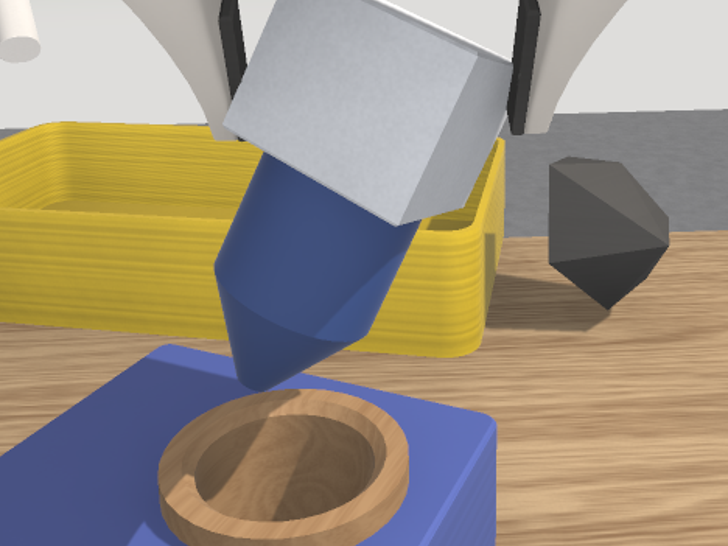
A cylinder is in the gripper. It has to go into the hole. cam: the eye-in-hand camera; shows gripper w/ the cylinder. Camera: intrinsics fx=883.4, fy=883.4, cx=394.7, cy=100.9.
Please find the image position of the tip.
[253, 381]
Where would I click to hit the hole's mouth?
[285, 453]
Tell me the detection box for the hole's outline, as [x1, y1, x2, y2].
[193, 404, 374, 513]
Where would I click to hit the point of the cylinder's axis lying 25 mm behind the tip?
[313, 249]
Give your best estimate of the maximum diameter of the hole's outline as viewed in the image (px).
181
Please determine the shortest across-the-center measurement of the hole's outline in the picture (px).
106
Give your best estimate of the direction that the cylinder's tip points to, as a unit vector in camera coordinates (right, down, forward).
[-0.42, 0.90, 0.13]
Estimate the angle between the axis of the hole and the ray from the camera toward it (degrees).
57
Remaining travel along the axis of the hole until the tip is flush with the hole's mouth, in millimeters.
11.4 mm
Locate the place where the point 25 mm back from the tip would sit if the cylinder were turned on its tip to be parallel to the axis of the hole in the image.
[245, 239]
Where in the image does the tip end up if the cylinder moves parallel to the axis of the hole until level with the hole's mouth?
[256, 442]
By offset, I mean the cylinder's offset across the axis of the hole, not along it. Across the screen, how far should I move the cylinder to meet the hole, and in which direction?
4.7 mm to the right
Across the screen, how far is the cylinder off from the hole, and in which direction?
4.7 mm to the left
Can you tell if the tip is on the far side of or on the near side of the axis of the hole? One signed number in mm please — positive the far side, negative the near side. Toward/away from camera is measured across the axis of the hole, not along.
4.2
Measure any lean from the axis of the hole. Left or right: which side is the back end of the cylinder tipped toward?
Right
